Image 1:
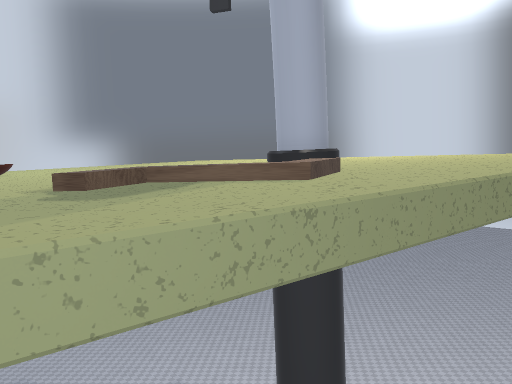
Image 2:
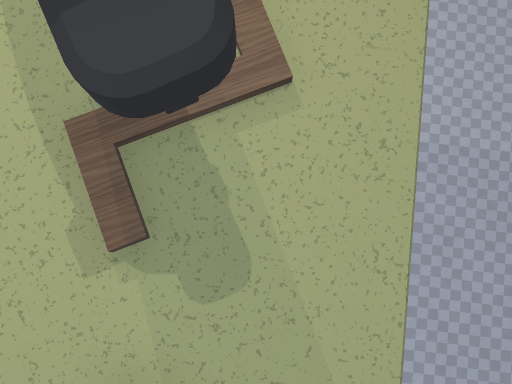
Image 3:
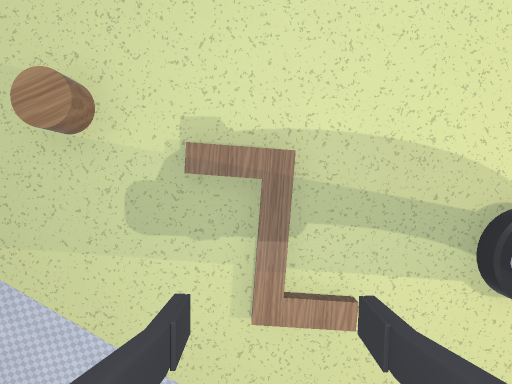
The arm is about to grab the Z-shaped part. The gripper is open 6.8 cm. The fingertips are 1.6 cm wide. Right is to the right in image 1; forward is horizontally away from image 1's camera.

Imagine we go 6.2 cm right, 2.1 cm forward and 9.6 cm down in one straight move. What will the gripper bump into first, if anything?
Nothing
